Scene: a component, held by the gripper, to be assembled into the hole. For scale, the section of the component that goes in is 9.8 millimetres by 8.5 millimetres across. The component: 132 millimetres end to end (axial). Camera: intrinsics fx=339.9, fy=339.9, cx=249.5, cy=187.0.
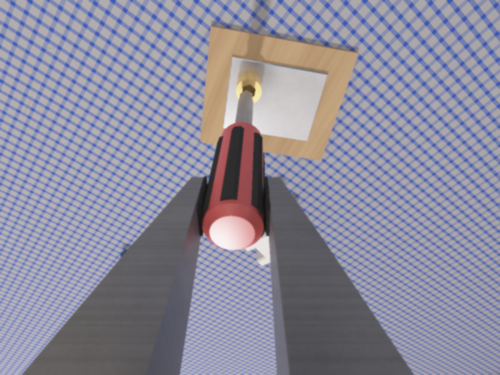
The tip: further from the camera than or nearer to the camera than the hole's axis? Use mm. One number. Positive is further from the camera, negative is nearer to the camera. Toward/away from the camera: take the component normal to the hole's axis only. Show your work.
Tip at (246, 96), hole at (248, 91)
Gap along the axis ≈ 5.7 mm
Pushed straight in, it lands at (246, 93)
Its miss has a component of 2.1 px further from the camera
Scale that way ≈ 1.44 px/mm
Offset = 2.1 / 1.44 = 1.5 mm
Answer: +1.5

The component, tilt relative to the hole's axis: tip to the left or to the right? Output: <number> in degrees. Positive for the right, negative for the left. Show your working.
Tip at (246, 96)
50 mm back along its center line: (243, 129)
If it were straight, that would be at (244, 132)
The difference has a component of 1.5 px to the left
At about 1.85 px/mm, that's 1.5 / 1.85 = 0.8 mm
Its tail end leans asin(0.8 / 50) = 1° that way, so its tip points to the right
Answer: +1

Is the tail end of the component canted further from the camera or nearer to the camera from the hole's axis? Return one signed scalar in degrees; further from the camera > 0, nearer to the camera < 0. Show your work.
Tip at (246, 96)
50 mm back along its center line: (243, 129)
If it were straight, that would be at (244, 132)
The difference has a component of 3.1 px nearer to the camera
At about 1.66 px/mm, that's 3.1 / 1.66 = 1.9 mm
Its tail end leans asin(1.9 / 50) = 2° that way, so its tip points further from the camera
Answer: -2

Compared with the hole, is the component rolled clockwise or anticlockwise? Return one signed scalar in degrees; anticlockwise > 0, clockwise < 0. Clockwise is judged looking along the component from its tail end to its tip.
+10

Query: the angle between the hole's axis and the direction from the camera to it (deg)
21°

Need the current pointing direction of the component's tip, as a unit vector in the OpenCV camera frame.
[0.03, -0.57, 0.82]

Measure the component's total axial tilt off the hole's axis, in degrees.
2°
